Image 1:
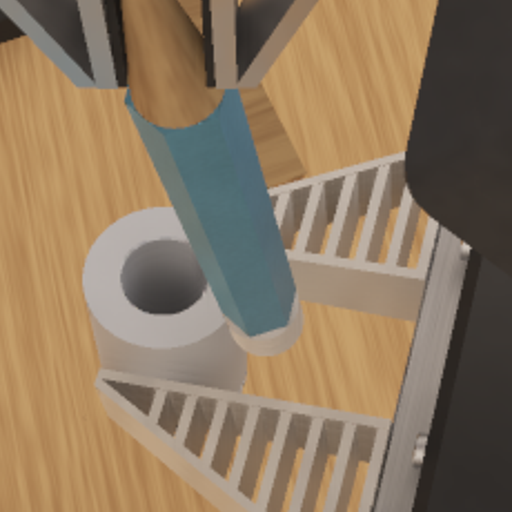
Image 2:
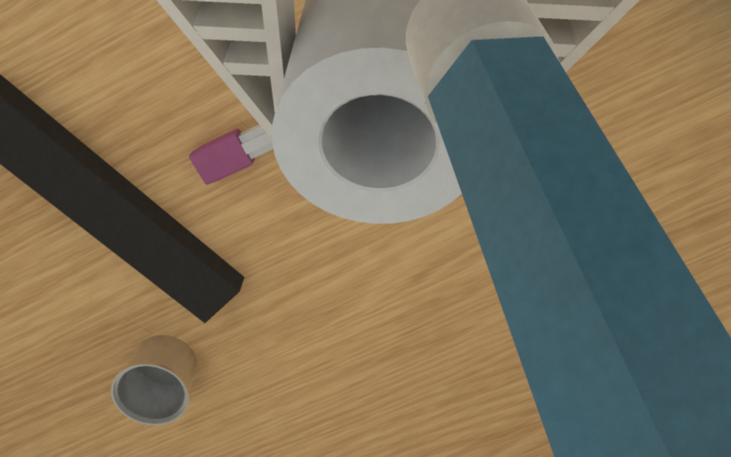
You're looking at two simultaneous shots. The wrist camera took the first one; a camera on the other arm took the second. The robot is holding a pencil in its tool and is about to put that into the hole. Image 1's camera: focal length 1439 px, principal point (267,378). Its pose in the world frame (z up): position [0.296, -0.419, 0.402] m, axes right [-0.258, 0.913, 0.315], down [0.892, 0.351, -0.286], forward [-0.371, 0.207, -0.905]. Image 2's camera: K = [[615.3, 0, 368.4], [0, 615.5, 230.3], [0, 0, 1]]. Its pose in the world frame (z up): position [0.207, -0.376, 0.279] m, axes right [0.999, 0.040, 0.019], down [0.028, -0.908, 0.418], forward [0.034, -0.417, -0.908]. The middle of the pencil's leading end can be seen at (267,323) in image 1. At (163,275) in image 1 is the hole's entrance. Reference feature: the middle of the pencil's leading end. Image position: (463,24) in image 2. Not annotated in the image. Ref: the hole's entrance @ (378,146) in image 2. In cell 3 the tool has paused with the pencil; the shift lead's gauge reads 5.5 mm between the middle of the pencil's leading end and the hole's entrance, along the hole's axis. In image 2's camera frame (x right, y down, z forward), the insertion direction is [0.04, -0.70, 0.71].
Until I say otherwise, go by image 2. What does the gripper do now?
Swing the pencil's tail end 11° left and 5° towards the camera, pivoting on its leading end. Move the pencil 8.3 mm left and 16.4 mm away from the camera. Then guide it straight in.

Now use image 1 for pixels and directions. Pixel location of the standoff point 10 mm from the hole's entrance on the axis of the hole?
(159,240)

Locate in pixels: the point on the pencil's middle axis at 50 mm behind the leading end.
(213,178)

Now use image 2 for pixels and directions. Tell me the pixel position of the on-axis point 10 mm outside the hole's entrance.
(375,207)

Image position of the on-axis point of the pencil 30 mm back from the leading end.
(606,326)

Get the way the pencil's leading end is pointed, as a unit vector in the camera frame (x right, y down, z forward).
[-0.15, -0.74, 0.65]

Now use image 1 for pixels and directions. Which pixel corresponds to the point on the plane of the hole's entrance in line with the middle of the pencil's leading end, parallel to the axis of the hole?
(267,341)
